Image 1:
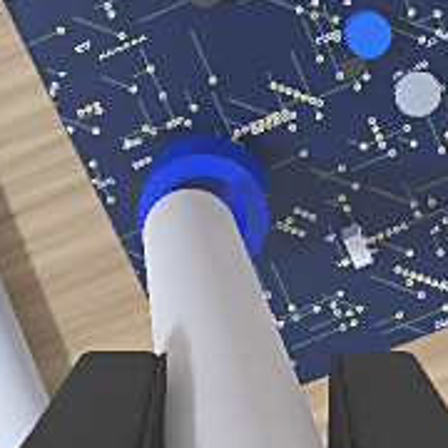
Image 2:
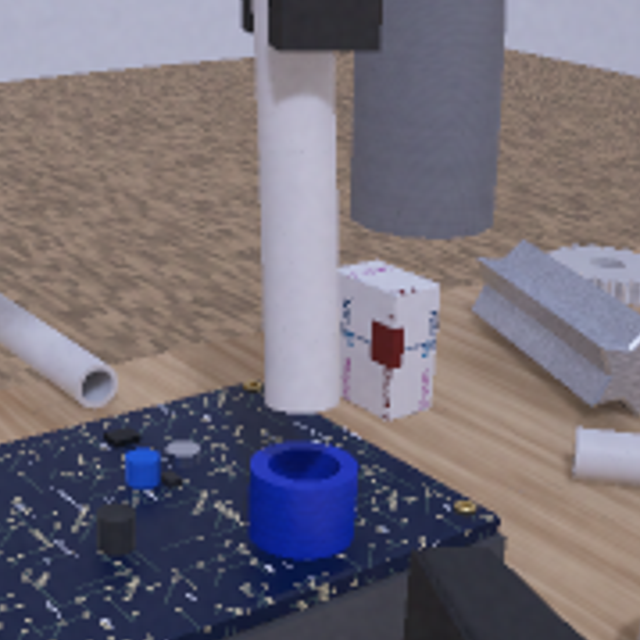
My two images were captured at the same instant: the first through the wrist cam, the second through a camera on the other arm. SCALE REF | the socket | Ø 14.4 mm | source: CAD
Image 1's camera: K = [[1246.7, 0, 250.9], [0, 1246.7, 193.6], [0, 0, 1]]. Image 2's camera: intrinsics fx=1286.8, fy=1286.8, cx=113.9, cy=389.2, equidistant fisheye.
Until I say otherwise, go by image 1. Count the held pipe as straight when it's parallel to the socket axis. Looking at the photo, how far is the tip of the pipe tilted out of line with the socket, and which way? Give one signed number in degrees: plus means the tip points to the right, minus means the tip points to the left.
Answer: -6°

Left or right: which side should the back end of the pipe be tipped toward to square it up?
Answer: Left

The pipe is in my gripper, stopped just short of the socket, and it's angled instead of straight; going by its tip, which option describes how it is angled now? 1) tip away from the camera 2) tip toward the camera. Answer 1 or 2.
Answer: 1

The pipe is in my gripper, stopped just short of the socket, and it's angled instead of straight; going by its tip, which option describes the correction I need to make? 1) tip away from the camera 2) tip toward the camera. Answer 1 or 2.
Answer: 2

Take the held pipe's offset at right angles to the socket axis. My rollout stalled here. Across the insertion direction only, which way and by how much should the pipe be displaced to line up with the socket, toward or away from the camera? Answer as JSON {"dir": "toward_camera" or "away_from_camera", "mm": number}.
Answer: {"dir": "away_from_camera", "mm": 1}

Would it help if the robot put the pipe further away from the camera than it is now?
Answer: Yes

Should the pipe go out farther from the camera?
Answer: Yes

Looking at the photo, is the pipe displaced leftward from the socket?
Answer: Yes

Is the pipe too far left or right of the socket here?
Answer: left

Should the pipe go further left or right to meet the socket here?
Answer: right
